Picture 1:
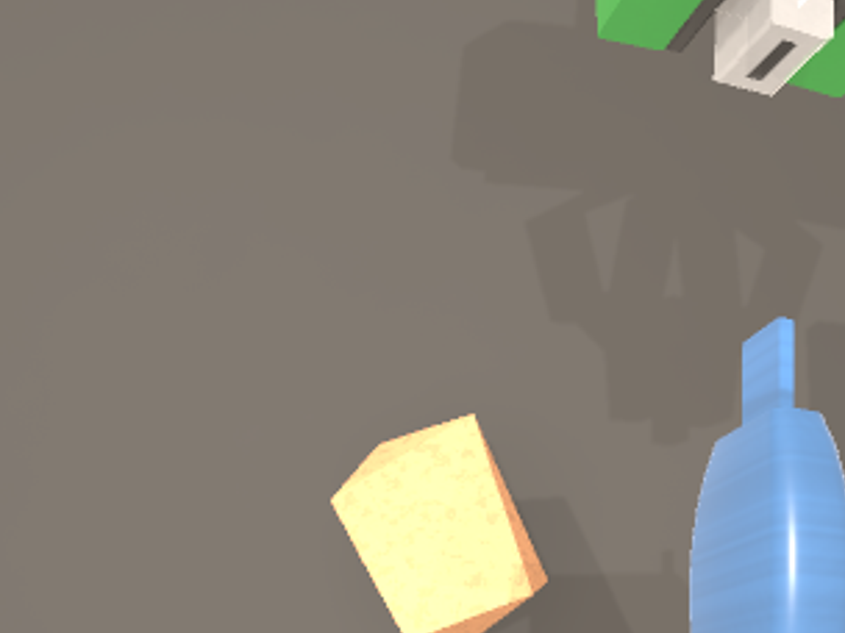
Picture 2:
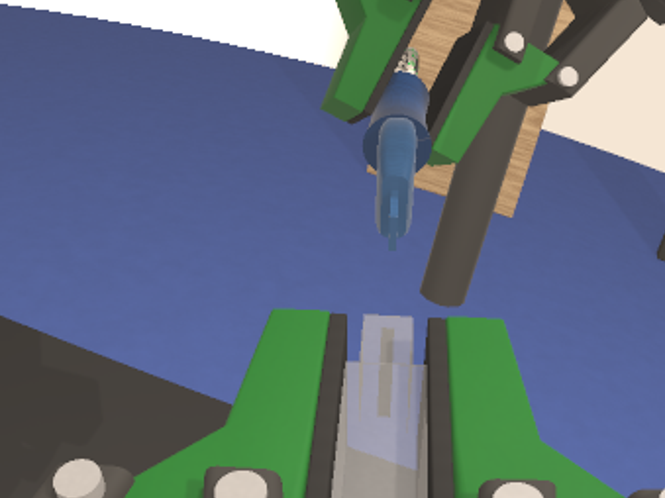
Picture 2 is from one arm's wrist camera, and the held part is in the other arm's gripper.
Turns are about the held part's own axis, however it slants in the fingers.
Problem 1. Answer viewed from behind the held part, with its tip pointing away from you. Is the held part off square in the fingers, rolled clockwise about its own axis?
yes

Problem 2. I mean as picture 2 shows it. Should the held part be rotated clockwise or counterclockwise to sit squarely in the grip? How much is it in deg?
27 deg clockwise

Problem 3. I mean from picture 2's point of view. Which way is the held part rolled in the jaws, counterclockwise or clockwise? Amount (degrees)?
27 deg counterclockwise
